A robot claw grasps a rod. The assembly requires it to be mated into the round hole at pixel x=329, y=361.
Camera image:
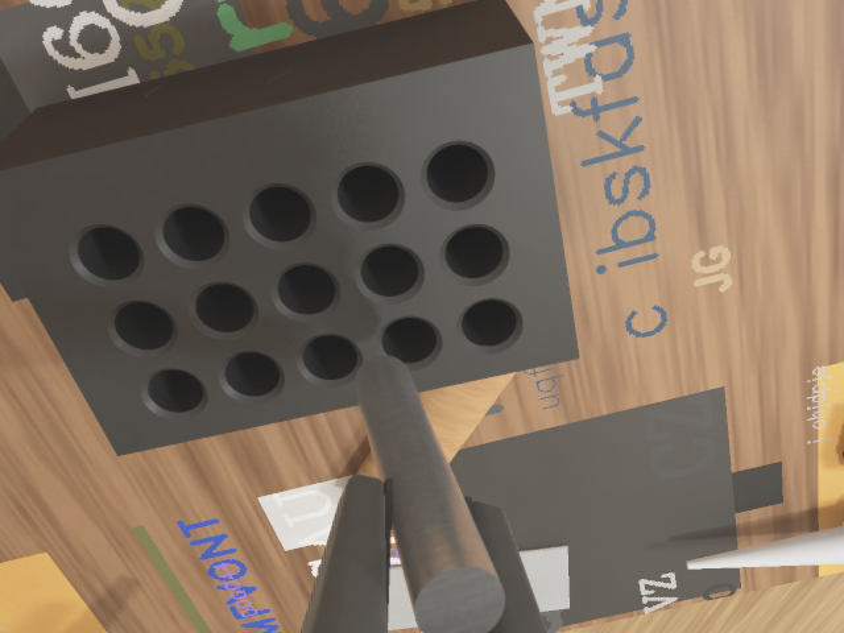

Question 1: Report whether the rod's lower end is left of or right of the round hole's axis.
Right
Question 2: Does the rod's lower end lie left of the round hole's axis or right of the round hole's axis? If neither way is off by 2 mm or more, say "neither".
Right
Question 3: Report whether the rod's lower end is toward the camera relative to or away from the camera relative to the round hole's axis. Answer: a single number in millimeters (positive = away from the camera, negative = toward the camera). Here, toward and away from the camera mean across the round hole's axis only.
-6.8
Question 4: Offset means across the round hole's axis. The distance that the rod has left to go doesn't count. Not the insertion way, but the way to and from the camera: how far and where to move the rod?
6.8 mm farther from the camera
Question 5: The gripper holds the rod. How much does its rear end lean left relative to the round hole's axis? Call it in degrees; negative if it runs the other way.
-6
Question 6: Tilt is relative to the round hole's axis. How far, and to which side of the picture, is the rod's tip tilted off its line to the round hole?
6° to the left
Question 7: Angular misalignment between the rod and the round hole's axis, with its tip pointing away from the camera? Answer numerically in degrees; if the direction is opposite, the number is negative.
14
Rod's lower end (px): [382, 381]
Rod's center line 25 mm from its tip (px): [404, 444]
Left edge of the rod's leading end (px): [354, 382]
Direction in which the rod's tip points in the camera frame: [-0.18, -0.32, 0.93]
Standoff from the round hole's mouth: 15.6 mm
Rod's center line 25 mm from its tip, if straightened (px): [384, 477]
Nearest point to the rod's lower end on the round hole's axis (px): [326, 409]
